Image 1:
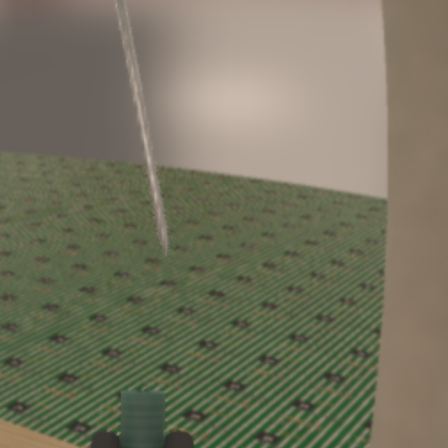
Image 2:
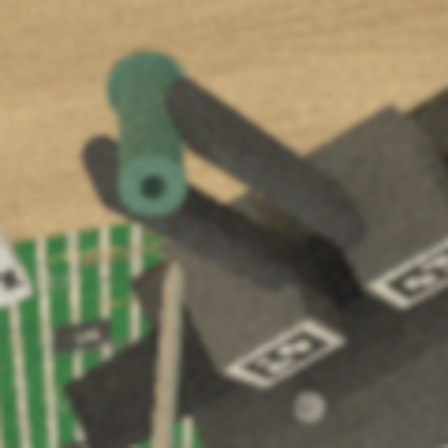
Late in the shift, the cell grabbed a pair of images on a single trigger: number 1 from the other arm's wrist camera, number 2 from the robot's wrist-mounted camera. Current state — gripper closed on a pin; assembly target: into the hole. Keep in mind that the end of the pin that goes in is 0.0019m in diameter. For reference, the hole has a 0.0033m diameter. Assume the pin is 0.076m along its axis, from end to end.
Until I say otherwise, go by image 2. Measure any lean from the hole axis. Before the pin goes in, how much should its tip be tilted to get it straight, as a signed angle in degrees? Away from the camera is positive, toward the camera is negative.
+12°
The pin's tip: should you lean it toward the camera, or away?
away
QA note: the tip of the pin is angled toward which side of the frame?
Right
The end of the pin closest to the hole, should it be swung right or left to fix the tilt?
It should be swung left.
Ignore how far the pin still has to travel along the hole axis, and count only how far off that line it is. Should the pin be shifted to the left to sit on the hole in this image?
Yes
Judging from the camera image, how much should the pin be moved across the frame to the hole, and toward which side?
2.0 mm toward the left
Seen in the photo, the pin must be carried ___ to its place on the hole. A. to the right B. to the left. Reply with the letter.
B
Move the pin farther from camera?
Yes
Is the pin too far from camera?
No
